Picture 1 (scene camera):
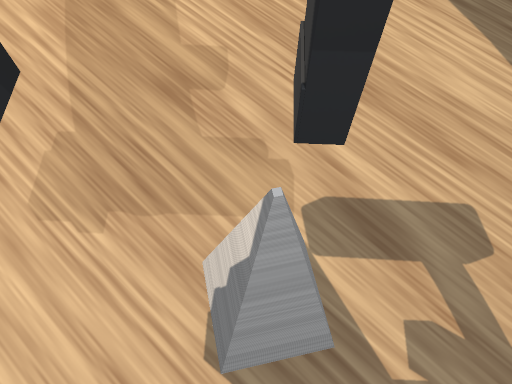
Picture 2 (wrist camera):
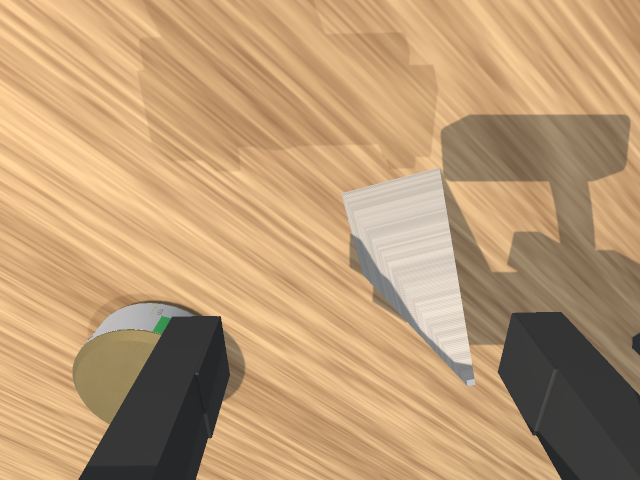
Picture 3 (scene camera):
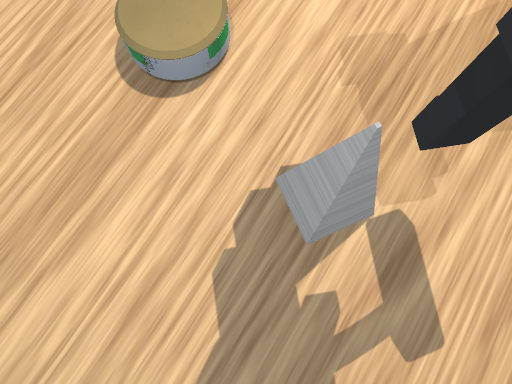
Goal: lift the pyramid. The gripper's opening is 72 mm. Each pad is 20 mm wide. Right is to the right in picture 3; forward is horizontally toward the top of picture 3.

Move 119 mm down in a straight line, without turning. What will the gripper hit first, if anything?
The pyramid
